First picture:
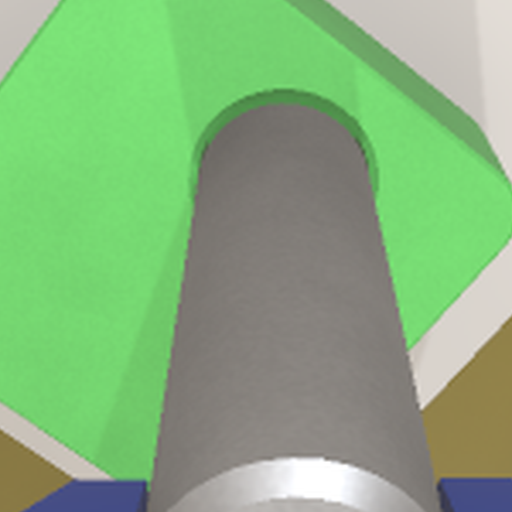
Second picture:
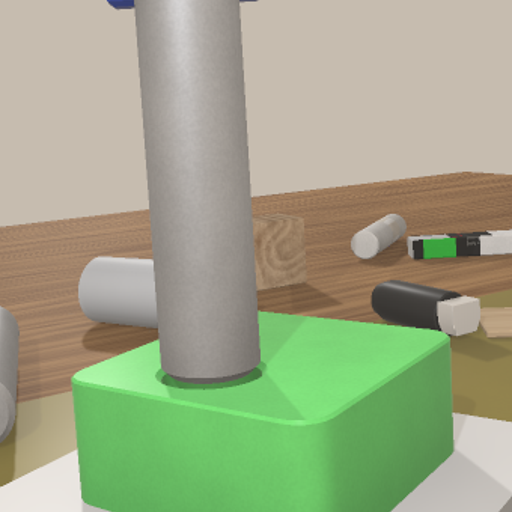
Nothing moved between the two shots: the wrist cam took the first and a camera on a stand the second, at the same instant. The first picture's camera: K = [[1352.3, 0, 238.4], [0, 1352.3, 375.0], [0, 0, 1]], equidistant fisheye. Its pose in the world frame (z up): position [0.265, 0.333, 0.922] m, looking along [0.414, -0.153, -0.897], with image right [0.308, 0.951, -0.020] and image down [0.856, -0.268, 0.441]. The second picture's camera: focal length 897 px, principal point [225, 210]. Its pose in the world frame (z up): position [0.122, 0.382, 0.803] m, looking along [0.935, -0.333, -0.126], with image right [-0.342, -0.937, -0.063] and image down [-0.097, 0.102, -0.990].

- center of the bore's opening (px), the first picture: [283, 181]
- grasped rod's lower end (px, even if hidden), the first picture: [283, 181]
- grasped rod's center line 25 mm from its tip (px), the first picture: [285, 242]
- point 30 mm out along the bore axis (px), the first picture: [286, 256]
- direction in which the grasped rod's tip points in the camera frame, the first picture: [0.02, -0.44, 0.90]
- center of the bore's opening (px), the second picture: [211, 371]
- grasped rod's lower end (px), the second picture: [211, 370]
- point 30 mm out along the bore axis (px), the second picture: [203, 249]
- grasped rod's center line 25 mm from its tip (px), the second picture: [204, 269]
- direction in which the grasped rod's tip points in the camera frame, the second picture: [0.06, 0.99, 0.13]
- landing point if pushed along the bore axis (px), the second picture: [211, 371]
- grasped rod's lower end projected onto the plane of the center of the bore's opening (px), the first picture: [283, 181]
